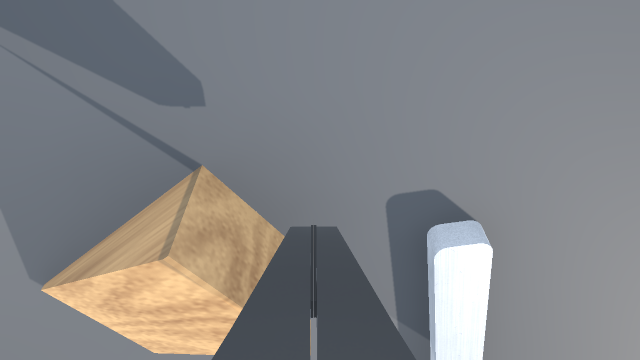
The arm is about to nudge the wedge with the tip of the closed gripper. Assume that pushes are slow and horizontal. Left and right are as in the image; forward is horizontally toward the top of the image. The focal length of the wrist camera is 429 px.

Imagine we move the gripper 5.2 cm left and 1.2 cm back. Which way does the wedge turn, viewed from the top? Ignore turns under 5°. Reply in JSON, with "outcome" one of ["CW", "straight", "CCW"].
{"outcome": "CCW"}

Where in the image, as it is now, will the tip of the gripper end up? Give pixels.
(143, 264)

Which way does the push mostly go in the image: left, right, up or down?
left

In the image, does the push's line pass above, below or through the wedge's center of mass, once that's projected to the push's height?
Above it

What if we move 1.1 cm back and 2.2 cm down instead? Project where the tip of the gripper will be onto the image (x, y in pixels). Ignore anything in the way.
(313, 214)
